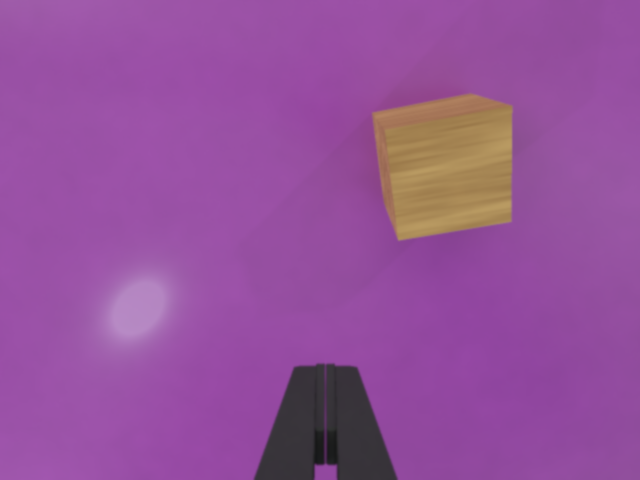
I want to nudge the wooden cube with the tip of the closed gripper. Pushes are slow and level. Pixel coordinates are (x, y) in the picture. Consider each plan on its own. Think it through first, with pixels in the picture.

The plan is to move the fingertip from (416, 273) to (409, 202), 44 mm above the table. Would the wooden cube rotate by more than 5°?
Center of mass: (436, 163)
Looking along the push, its line passes 18 mm left of the center of mass.
Pushing on the left turns it clockwise.
Answer: Yes.

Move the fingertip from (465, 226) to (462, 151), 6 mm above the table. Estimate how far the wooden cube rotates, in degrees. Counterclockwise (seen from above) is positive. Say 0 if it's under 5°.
Center of mass: (436, 163)
Looking along the push, its line passes 18 mm right of the center of mass.
Pushing on the right turns it counterclockwise.
Answer: 22

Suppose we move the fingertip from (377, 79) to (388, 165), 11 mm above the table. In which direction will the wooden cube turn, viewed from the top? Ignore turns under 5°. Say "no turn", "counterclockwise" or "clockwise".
Center of mass: (436, 163)
Looking along the push, its line passes 21 mm right of the center of mass.
Pushing on the right turns it counterclockwise.
Answer: counterclockwise

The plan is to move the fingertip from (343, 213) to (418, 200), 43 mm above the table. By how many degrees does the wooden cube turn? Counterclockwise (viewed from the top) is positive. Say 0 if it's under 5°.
Center of mass: (436, 163)
Looking along the push, its line passes 11 mm right of the center of mass.
Pushing on the right turns it counterclockwise.
Answer: 12

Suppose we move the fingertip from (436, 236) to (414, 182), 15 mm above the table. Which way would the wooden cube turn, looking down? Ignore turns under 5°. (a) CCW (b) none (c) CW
Center of mass: (436, 163)
Looking along the push, its line passes 12 mm left of the center of mass.
Pushing on the left turns it clockwise.
Answer: c

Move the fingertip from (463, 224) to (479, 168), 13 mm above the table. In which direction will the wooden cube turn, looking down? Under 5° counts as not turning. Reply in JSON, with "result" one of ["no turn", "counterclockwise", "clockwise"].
Center of mass: (436, 163)
Looking along the push, its line passes 26 mm right of the center of mass.
Pushing on the right turns it counterclockwise.
Answer: {"result": "counterclockwise"}

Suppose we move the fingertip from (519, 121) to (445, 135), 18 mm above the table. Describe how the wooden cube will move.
Center of mass: (436, 163)
Looking along the push, its line passes 11 mm right of the center of mass.
Pushing on the right turns it counterclockwise.
Answer: It slides, and turns counterclockwise by about 15° (seen from above).

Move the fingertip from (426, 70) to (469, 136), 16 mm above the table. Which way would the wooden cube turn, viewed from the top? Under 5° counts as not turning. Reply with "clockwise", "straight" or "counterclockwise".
Center of mass: (436, 163)
Looking along the push, its line passes 20 mm left of the center of mass.
Pushing on the left turns it clockwise.
Answer: clockwise
